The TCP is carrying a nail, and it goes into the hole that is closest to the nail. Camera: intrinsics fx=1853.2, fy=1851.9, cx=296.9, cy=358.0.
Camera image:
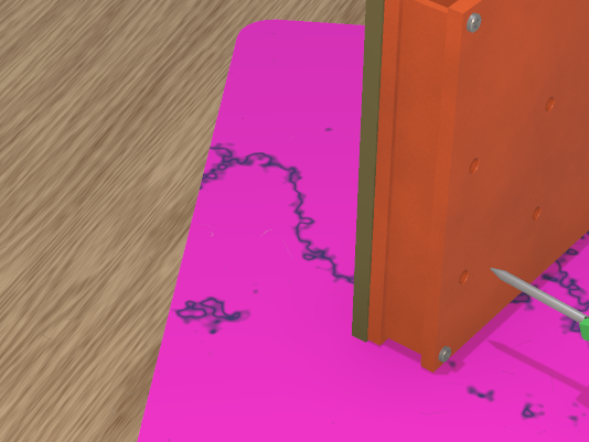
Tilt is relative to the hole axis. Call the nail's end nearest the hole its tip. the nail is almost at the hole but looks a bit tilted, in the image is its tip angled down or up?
its tip is angled up.
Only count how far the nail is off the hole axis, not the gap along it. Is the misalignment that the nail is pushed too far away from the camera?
Yes
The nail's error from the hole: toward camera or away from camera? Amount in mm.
Away from camera, 9.6 mm.
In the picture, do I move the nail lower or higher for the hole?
Move it lower in the picture.
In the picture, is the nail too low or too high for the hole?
It's too high in the picture.
